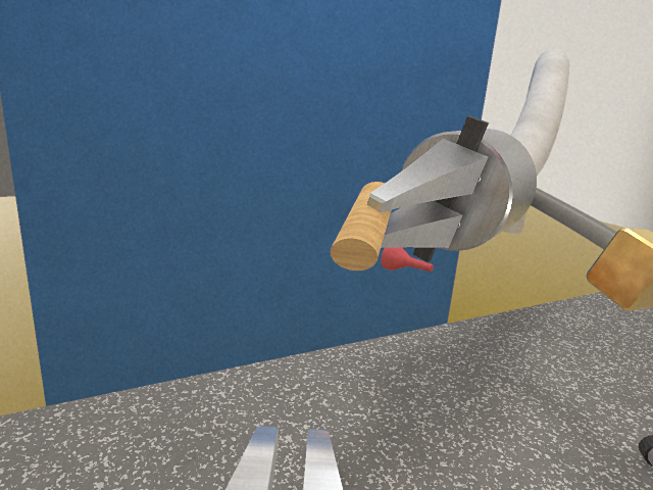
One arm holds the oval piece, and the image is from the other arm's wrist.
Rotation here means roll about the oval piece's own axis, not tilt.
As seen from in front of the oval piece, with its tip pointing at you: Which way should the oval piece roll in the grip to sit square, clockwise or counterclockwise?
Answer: clockwise
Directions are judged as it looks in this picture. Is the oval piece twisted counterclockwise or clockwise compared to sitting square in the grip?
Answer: counterclockwise
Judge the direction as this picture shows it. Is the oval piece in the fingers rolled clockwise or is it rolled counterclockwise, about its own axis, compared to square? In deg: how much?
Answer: 12 degrees counterclockwise
